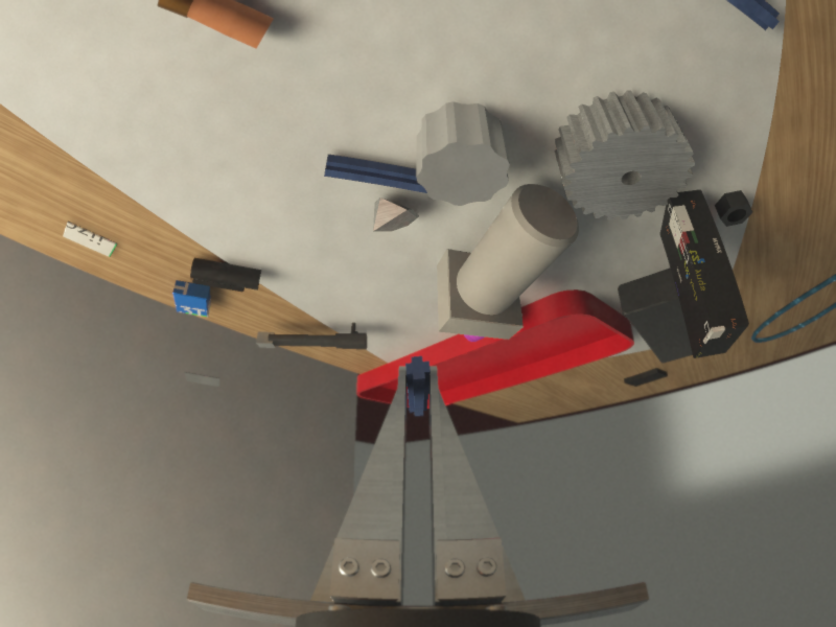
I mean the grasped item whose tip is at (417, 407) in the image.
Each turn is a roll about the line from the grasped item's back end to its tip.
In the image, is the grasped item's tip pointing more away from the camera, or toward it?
Away
